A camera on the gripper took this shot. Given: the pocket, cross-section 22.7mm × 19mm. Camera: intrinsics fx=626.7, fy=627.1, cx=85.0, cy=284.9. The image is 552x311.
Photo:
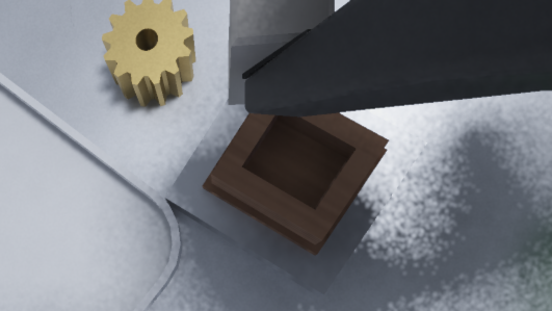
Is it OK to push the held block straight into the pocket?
Not yet. Twist the held block 33° clockwise, as seen from its top. Shift the held block 11.2 mm to the right and 7.6 mm toward the bottom of the picture. Then push it straight in.
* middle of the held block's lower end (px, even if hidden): [265, 76]
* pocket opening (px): [297, 157]
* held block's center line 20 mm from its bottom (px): [274, 38]
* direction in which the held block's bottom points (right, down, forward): [0.21, 0.00, 0.98]
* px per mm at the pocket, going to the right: 3.9
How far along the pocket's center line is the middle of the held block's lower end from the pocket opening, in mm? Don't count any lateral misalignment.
Unclear from nearly end-on: probably 40 to 59 mm. A look from the side would help.
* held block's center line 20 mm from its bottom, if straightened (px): [274, 35]
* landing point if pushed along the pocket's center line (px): [254, 131]
